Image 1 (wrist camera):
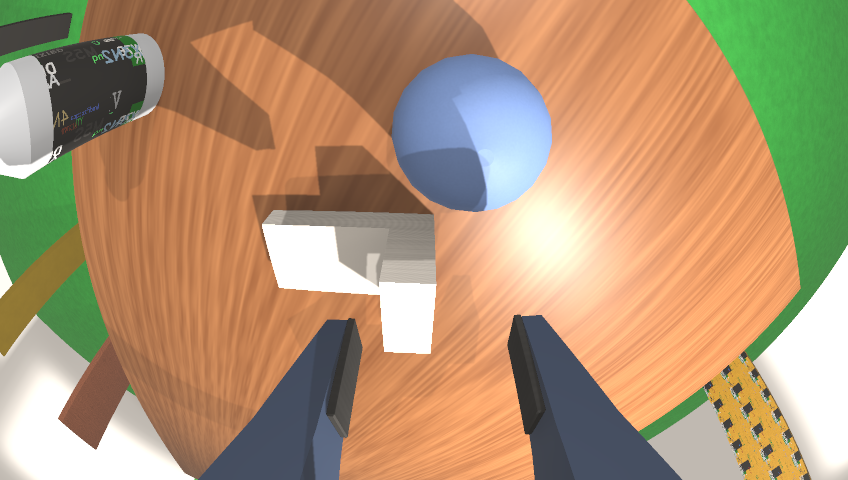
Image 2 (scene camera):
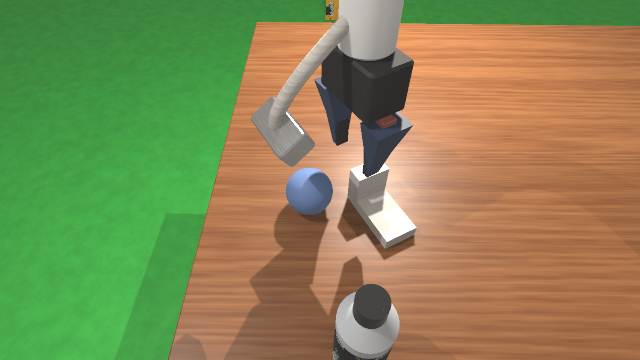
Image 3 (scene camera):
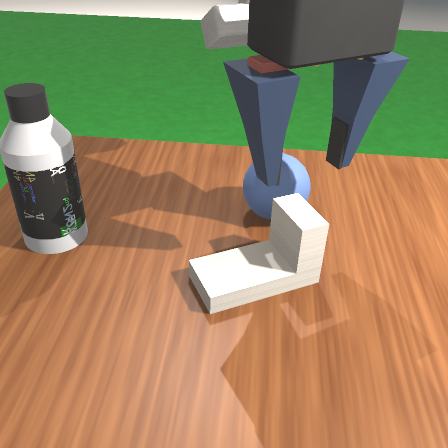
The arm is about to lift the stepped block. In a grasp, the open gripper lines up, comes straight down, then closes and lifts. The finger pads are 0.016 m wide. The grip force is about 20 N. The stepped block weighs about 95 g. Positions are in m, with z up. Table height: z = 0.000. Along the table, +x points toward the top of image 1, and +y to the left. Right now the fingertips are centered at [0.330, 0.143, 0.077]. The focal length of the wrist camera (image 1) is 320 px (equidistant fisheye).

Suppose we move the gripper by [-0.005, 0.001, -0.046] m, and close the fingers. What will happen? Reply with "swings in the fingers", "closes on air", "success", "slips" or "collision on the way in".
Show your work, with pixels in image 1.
Open fingertips: [374, 266] and [487, 263]
Their height above the table: 0.032 m
Way in: clear.
The fingers overlap it by 0.025 m from their tips.
Width at the pads: 0.023 m
Once gripped, the pads press on it head-on.
Weight: about 95 g
Center of mass: [369, 266], 0.025 m horizontally from the middle of where it's gripped
The pads can hold that.
Answer: success

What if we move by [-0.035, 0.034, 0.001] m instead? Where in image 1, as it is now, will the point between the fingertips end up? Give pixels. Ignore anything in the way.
[353, 384]

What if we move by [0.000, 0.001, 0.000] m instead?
[431, 333]

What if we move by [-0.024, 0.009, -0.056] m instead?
[415, 280]

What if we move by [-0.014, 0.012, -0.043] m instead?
[406, 282]

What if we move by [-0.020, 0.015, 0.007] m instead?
[393, 378]

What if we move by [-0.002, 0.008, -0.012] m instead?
[413, 311]

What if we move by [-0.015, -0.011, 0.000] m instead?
[462, 358]
